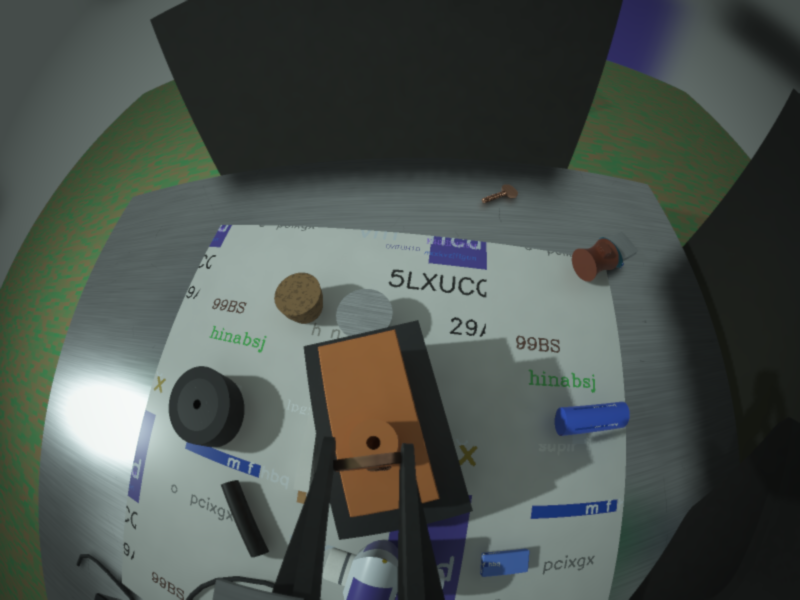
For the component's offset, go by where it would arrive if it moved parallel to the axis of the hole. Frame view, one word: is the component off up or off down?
down
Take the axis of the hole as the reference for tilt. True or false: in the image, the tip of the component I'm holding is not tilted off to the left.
True
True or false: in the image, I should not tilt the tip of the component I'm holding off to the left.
False
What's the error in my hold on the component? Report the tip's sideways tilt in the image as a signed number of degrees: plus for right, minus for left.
3°
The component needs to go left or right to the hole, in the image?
Left
